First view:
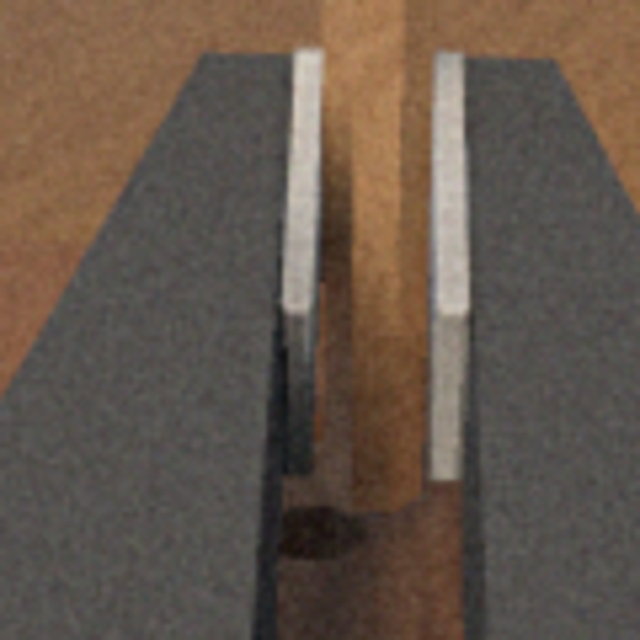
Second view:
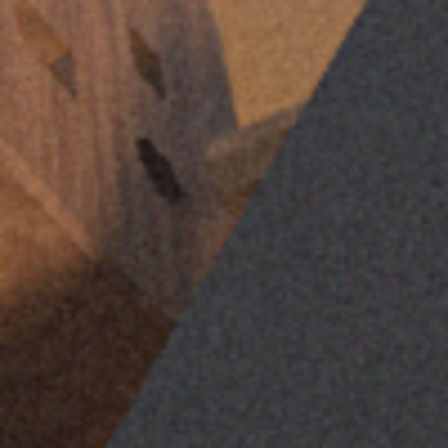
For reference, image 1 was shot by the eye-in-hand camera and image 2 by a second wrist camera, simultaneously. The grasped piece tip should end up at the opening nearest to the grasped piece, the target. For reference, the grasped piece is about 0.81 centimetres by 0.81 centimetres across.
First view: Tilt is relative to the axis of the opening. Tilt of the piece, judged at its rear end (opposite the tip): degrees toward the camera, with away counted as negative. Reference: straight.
14.5°
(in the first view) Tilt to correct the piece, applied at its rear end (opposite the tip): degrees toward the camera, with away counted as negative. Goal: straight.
-14.5°
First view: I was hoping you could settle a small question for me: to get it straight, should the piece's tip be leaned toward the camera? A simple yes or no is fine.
Yes
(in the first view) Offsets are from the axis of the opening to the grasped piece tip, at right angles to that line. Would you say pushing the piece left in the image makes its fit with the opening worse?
No
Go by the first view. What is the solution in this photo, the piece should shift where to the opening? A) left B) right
A
